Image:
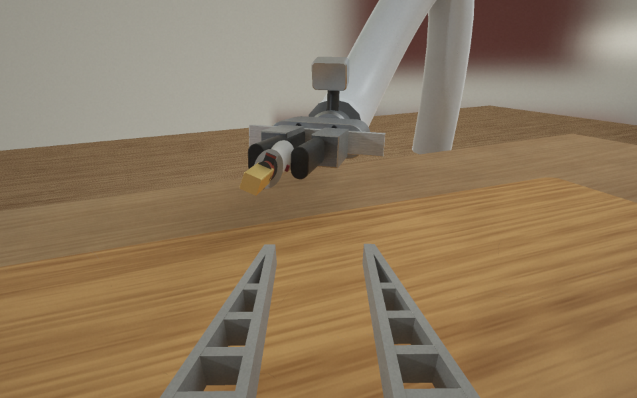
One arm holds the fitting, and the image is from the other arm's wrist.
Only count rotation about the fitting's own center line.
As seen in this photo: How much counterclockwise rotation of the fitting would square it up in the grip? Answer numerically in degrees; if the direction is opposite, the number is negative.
20
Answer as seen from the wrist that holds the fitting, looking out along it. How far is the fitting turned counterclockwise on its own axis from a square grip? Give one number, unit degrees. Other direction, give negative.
20
